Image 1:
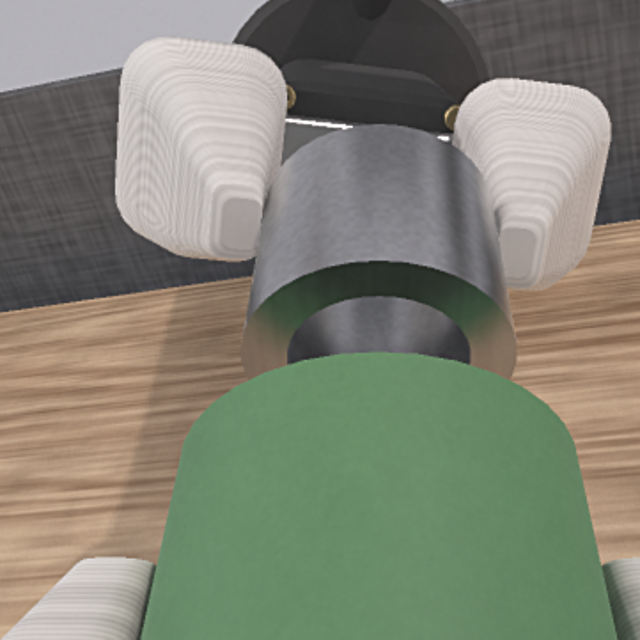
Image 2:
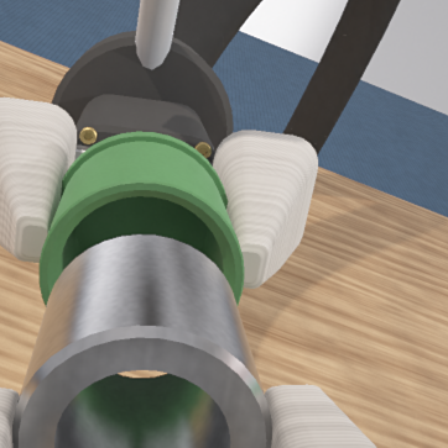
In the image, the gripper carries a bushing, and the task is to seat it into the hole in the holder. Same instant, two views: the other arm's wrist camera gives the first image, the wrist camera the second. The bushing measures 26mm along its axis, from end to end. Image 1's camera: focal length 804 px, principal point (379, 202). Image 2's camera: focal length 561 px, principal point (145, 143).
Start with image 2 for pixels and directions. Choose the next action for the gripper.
It's lined up and straight, so slide it straight in.
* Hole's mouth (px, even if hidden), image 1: (379, 478)
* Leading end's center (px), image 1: (379, 360)
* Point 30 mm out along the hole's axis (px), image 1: (379, 270)
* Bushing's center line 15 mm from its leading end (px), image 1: (379, 269)
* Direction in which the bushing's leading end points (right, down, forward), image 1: [0.00, 0.63, -0.77]
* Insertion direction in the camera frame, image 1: [0.00, 0.63, -0.77]
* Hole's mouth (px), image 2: (141, 278)
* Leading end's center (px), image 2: (141, 323)
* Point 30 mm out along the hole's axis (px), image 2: (142, 383)
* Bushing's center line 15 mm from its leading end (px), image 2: (142, 383)
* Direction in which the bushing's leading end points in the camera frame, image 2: [-0.01, -0.26, 0.97]
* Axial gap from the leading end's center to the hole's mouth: 15.1 mm
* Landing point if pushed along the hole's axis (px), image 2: (141, 278)
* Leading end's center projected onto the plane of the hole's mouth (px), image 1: (379, 478)
